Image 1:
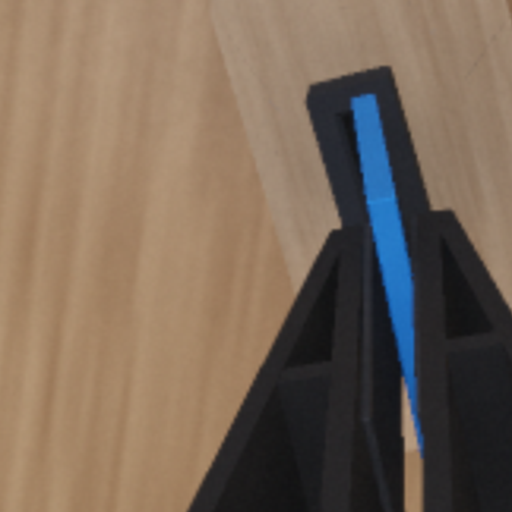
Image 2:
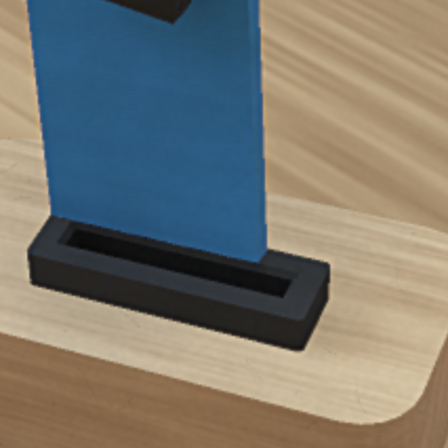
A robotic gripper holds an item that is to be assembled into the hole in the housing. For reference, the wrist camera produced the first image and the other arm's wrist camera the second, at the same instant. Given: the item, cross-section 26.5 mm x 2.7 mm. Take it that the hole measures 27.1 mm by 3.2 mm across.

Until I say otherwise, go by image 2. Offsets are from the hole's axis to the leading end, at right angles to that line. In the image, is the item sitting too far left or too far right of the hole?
Left

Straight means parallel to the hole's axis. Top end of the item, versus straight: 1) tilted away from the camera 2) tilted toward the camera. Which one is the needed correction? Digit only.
2

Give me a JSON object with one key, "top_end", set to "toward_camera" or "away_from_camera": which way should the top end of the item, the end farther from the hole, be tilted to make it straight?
{"top_end": "toward_camera"}

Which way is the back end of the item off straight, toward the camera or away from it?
Away from the camera, by 7°.

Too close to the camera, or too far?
Too far.

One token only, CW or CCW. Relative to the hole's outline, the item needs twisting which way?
CCW

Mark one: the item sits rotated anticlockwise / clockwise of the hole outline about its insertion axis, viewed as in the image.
clockwise

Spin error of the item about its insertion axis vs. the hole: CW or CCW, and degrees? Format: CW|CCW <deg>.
CW 4
